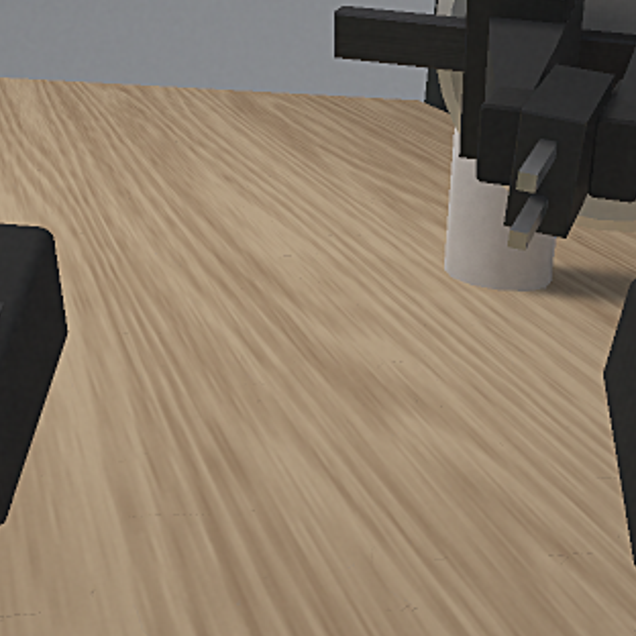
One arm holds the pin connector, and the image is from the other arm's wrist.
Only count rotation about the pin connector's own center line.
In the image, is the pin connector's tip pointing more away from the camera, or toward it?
Toward
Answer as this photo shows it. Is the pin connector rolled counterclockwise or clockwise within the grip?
Clockwise
